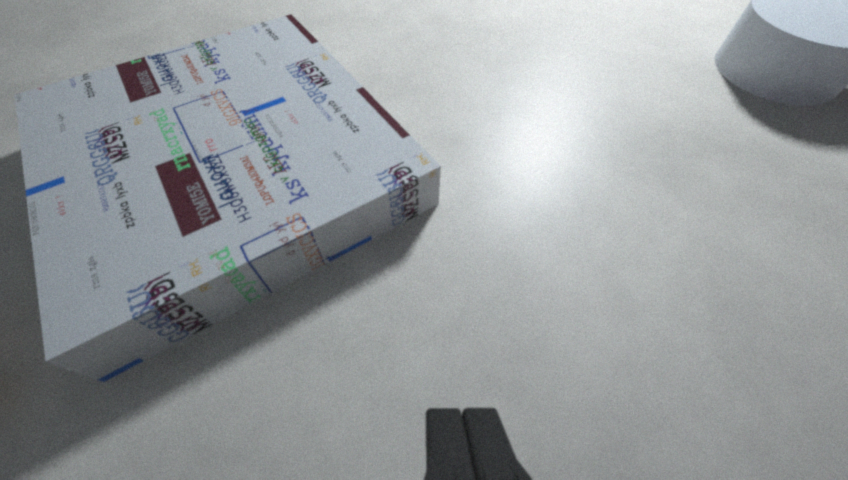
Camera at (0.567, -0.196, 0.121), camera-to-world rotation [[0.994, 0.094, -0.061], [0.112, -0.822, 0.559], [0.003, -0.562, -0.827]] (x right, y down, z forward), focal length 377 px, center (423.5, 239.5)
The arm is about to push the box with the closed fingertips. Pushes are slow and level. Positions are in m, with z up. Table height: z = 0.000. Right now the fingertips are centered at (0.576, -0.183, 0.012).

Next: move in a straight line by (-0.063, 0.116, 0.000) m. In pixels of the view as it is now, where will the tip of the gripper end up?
(331, 125)

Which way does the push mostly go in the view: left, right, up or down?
up

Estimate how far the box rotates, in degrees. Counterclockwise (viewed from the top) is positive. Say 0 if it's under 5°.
28
